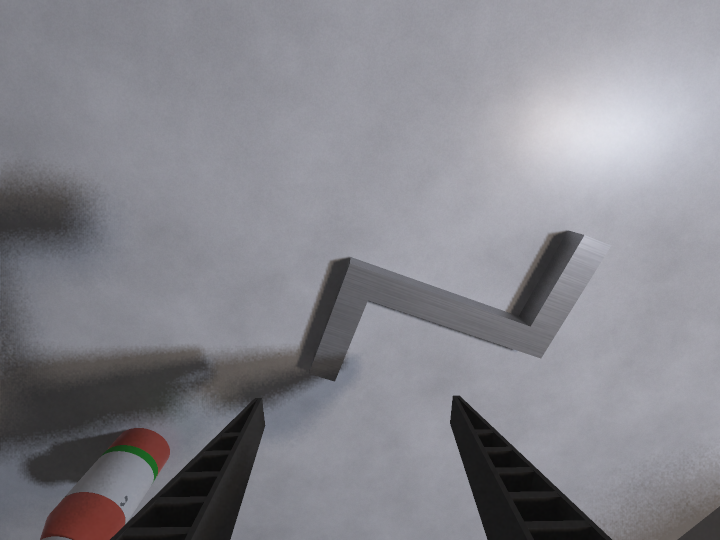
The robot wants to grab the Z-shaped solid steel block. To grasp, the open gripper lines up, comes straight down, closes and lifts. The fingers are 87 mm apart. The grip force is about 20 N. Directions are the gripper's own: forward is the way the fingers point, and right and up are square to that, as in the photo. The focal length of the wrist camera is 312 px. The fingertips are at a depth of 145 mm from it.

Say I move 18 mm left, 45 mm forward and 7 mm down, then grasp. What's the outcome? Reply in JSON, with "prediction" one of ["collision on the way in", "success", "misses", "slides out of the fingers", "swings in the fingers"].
{"prediction": "misses"}

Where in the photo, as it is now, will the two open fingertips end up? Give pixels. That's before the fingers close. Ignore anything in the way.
(256, 367) and (400, 365)

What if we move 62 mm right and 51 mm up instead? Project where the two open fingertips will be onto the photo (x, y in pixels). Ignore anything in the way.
(400, 309) and (608, 307)

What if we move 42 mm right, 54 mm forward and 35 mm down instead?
(356, 394) and (486, 393)

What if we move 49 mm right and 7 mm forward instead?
(369, 400) and (547, 398)

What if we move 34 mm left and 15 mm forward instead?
(205, 390) and (376, 388)
